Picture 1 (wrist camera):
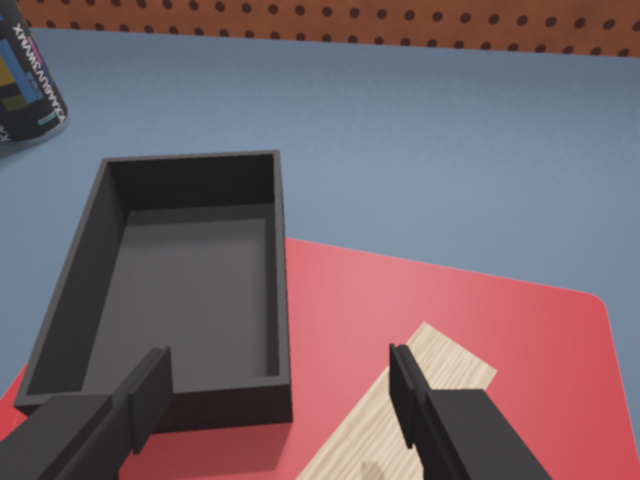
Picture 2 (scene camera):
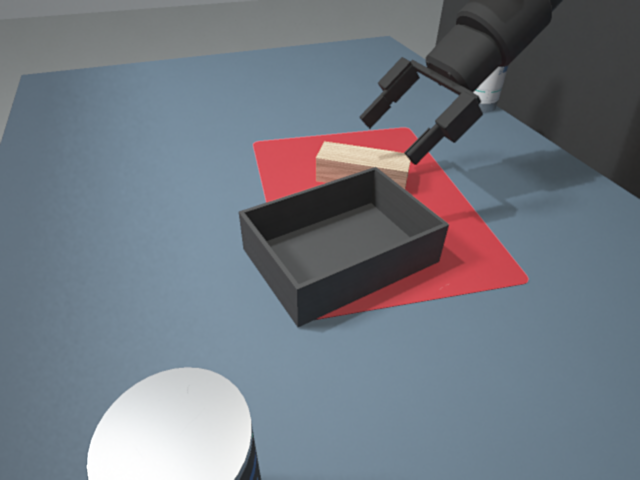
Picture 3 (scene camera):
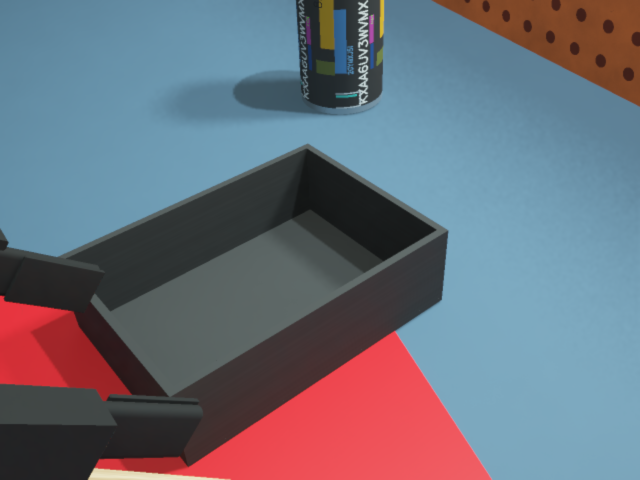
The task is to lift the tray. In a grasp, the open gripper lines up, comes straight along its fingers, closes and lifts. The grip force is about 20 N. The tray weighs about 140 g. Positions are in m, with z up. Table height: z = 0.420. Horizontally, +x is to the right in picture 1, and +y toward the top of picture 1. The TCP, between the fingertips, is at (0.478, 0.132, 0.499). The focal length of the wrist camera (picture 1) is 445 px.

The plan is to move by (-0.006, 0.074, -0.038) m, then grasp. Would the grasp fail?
No.

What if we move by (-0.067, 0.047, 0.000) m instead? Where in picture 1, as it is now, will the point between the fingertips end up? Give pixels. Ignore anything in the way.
(131, 266)

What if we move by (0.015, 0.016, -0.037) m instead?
(320, 371)

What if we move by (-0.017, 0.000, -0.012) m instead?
(237, 382)

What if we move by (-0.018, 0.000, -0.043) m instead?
(245, 411)

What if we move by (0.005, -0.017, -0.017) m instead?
(294, 432)

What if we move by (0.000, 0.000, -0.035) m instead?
(285, 405)

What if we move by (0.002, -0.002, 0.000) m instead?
(285, 375)

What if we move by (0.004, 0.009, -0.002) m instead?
(292, 350)
